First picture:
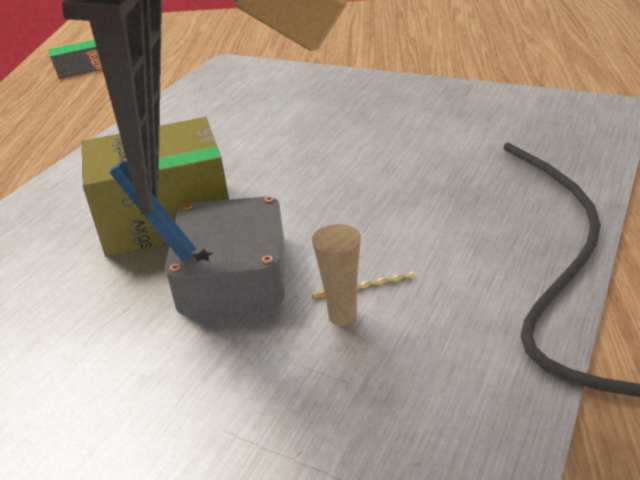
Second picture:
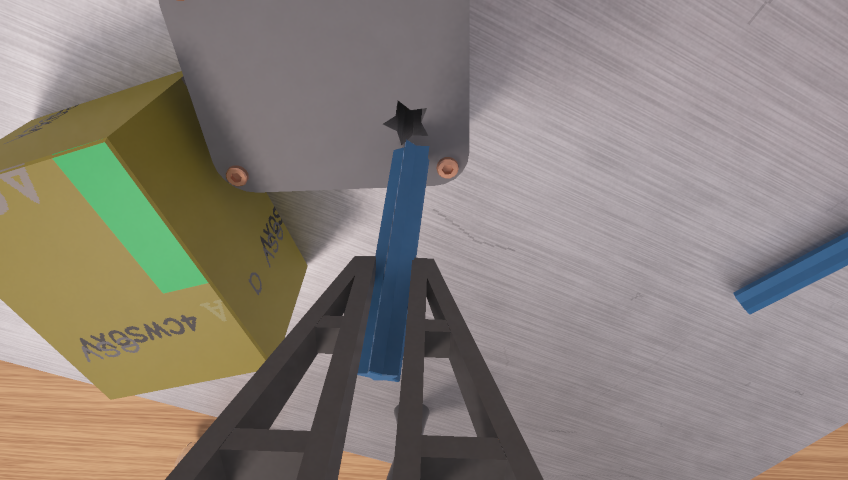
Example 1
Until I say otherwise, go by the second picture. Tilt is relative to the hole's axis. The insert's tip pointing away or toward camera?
toward

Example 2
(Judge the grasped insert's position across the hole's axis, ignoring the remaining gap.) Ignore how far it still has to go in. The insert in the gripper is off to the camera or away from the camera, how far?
Away from the camera, 6.1 mm.

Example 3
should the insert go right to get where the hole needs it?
no

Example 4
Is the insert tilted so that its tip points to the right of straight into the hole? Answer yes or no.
yes

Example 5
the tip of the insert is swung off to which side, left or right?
right

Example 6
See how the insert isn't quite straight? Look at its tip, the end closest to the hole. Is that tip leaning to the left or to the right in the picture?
Right

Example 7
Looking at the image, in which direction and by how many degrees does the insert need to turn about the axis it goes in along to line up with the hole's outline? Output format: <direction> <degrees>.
counterclockwise 4.3

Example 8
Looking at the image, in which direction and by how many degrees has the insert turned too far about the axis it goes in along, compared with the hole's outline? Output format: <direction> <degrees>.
clockwise 4.3

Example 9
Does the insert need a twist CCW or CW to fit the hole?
It needs a 4.3° twist CCW.
